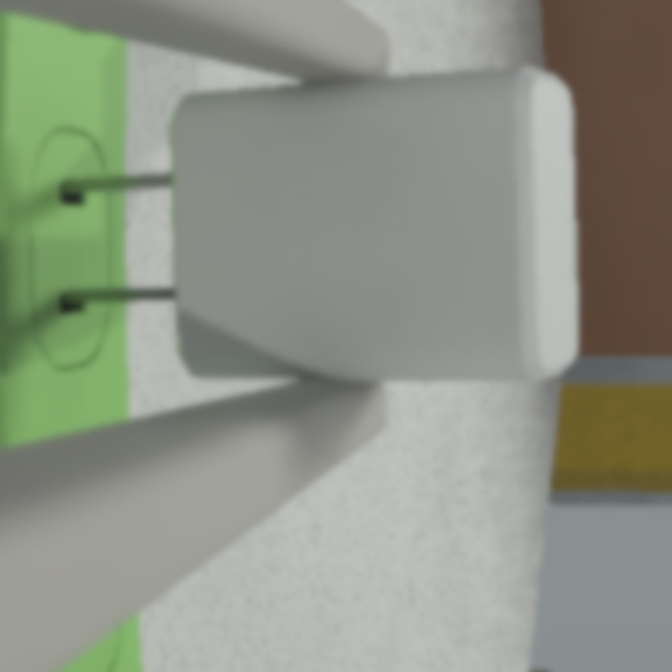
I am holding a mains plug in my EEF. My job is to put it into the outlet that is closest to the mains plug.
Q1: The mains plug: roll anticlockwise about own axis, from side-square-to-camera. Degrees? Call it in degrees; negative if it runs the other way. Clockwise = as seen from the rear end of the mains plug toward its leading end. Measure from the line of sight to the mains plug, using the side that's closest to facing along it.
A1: -1
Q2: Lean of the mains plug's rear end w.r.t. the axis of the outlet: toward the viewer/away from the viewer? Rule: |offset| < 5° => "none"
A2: toward
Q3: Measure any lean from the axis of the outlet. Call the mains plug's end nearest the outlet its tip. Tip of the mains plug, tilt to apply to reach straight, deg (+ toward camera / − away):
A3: 12°
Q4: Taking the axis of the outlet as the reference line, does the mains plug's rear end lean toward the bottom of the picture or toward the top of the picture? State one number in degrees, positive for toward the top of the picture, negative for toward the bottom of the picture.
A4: 1
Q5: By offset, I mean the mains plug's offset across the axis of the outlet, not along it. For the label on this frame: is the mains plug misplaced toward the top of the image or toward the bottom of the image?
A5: Top
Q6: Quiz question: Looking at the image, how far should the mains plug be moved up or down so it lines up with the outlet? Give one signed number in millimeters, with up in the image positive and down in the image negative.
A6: -1 mm
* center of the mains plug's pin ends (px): (77, 240)
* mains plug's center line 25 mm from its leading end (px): (261, 233)
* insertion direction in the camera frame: [-1.00, 0.00, 0.08]
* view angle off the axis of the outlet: 65°
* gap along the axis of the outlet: 1 mm
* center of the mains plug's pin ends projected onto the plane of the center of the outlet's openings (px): (70, 240)
